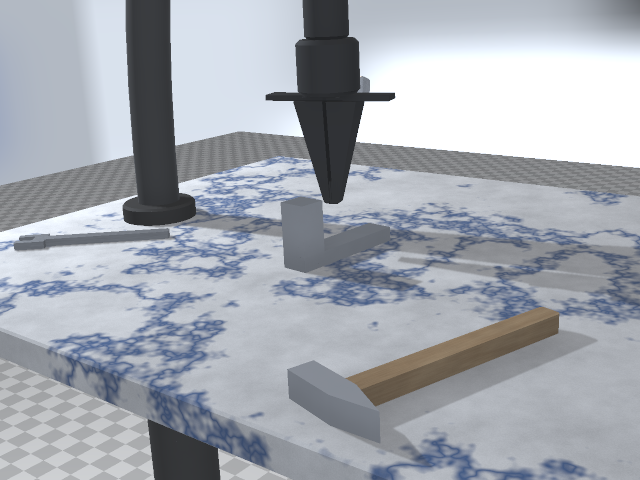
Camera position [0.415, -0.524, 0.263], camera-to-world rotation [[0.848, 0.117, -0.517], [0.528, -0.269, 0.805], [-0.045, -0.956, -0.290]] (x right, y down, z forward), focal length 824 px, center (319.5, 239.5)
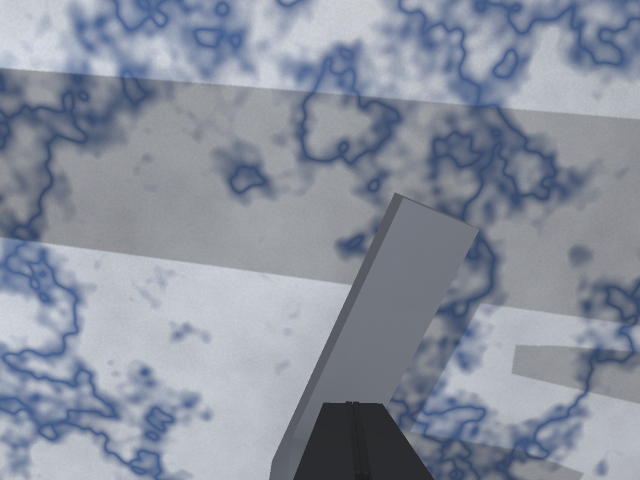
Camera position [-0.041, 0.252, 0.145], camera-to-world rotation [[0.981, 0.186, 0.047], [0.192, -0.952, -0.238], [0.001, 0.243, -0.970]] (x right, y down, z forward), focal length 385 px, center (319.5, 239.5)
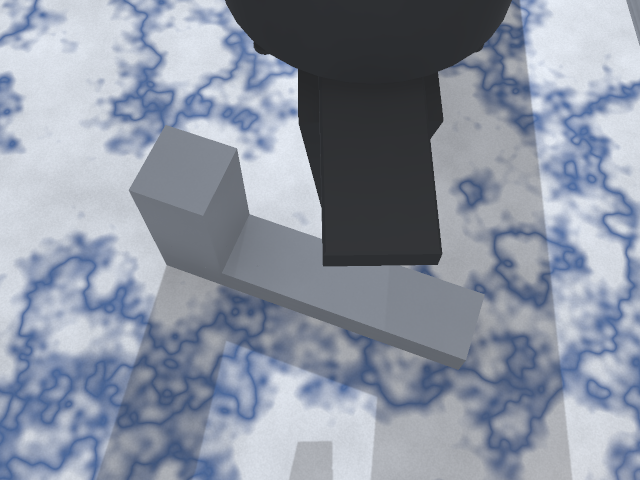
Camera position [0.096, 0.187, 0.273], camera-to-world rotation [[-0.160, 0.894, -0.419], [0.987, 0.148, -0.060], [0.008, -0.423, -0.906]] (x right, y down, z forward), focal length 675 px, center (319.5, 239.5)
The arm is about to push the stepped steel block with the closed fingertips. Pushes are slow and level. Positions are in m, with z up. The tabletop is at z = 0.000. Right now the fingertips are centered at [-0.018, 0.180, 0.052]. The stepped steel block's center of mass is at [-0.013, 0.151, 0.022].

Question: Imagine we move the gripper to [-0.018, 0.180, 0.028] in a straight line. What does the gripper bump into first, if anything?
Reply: Nothing
